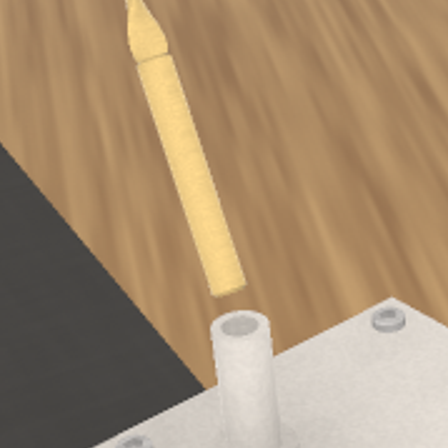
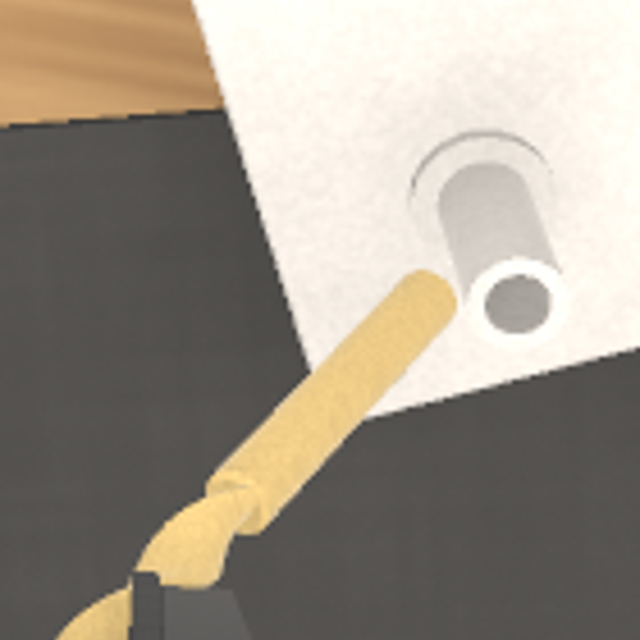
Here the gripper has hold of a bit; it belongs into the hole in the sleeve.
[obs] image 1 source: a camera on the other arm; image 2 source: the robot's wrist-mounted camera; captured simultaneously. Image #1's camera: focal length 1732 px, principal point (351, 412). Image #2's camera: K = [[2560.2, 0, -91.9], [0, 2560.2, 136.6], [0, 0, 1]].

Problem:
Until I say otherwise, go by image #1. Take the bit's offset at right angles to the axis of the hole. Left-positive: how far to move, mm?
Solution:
-1 mm

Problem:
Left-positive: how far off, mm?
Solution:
1 mm

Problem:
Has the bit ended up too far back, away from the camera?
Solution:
Yes

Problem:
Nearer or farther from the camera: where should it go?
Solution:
nearer

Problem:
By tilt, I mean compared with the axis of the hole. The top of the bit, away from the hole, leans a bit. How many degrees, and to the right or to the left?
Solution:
11.1° to the left

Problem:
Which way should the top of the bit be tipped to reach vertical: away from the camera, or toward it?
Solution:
toward
